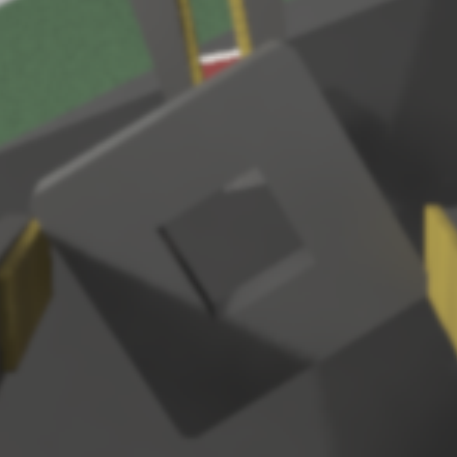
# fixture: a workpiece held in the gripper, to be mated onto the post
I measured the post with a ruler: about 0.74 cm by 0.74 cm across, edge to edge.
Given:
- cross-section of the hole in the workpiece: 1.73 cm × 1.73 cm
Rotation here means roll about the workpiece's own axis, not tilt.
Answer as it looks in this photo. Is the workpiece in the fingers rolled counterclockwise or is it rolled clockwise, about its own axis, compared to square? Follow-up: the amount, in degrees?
30 degrees counterclockwise

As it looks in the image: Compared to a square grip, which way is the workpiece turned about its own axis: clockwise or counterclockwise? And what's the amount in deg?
30 degrees counterclockwise

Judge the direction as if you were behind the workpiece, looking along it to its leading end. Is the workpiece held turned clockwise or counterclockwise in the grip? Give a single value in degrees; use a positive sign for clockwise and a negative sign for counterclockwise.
-30
